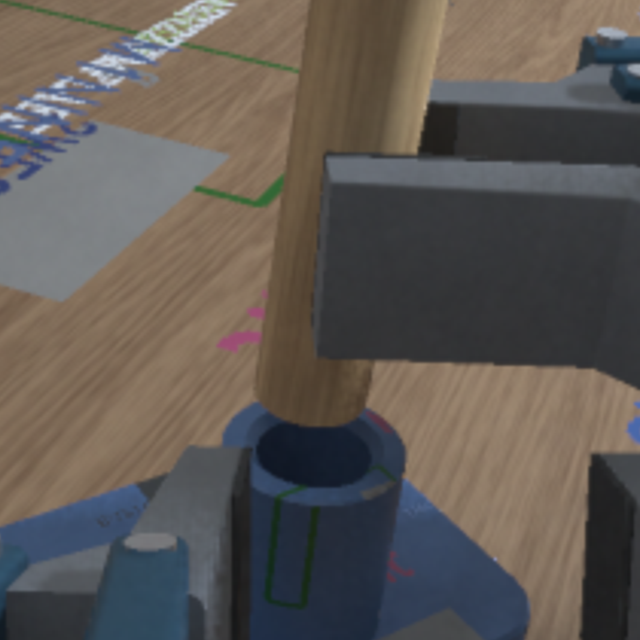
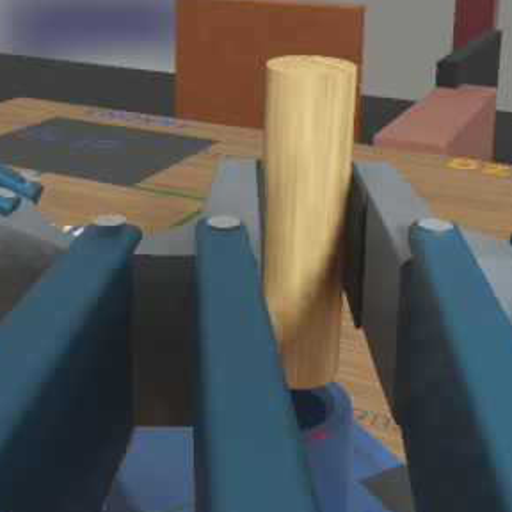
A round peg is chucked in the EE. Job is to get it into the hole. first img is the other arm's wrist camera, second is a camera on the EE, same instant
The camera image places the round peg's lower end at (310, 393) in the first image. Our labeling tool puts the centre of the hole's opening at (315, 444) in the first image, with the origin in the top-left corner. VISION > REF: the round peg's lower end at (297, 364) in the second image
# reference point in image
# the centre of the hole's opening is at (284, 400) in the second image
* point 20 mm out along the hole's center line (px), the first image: (330, 322)
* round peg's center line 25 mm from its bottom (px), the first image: (338, 233)
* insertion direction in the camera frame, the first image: [-0.12, 0.85, 0.52]
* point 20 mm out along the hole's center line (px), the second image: (287, 304)
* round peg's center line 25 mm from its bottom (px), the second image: (303, 244)
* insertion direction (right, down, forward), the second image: [-0.03, 0.98, 0.20]
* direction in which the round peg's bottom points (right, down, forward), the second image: [-0.03, 0.97, 0.24]
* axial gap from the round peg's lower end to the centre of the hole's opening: 7.0 mm
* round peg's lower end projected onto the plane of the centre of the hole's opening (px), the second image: (296, 397)
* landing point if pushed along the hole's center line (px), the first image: (305, 434)
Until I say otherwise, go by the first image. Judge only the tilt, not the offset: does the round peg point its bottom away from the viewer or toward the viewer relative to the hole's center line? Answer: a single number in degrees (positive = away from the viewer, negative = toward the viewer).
-0.6
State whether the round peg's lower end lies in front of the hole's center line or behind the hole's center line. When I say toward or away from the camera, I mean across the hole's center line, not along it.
behind
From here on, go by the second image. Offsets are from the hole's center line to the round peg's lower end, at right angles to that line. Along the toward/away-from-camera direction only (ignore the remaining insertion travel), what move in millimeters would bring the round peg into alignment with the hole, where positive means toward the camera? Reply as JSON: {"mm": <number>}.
{"mm": 1.3}
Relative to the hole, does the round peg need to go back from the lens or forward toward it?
Forward toward the lens, 1.3 mm.
